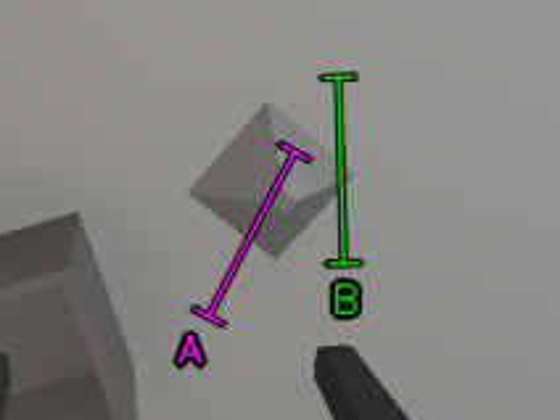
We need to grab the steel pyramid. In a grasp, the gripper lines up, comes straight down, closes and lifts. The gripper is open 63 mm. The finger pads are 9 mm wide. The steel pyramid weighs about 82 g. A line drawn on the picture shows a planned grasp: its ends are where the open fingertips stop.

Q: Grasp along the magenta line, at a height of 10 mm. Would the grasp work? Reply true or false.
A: false
